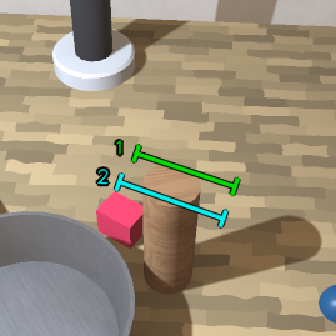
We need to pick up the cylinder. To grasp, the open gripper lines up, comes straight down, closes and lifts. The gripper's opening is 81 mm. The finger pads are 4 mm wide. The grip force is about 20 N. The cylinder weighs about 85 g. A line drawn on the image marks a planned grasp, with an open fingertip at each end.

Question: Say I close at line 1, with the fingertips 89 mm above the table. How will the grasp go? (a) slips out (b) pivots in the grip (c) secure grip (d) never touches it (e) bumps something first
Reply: d
